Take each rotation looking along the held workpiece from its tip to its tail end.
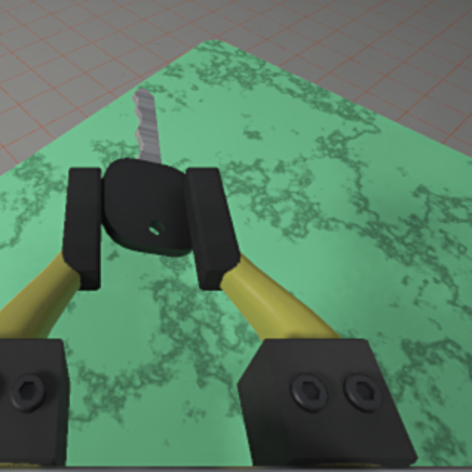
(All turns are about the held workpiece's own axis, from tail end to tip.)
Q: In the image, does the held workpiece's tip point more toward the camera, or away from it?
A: Away
